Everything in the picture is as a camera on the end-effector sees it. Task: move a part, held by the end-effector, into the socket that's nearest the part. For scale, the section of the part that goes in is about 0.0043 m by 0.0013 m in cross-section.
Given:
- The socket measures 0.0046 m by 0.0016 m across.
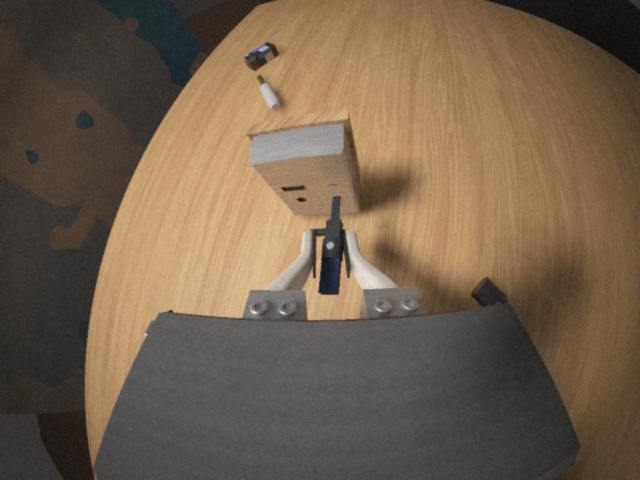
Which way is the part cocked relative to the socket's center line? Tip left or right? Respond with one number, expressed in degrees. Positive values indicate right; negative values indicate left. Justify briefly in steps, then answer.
Tip at [337, 196]
30 mm back along its center line: [332, 251]
If it were straight, that would be at [335, 255]
The difference has a component of 3.0 px left
At about 2.2 px/mm, that's 3.0 / 2.2 = 1.4 mm
Its back end leans asin(1.4 / 30) = 3° that way, so its tip points right
Final answer: +3
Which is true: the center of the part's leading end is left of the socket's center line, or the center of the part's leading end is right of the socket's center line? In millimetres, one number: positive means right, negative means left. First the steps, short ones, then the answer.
Tip at [337, 196], socket at [332, 185]
Gap along the axis ≈ 6.1 mm
Pushed straight in, it lands at [337, 186]
Its miss has a component of 4.8 px right
Scale that way ≈ 1.96 px/mm
Offset = 4.8 / 1.96 = 2.4 mm
Final answer: +2.4
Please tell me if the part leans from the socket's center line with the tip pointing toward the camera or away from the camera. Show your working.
If it were straight, the part would be seen about 63° from end-on
It's seen about 55° from end-on
Its back end leans 63 - 55 = 8° toward the camera, so its tip points away from the camera
Final answer: away
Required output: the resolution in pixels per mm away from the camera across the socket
1.0
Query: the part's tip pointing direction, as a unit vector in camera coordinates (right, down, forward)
[0.10, -0.90, 0.42]
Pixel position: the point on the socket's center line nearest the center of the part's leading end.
[332, 195]
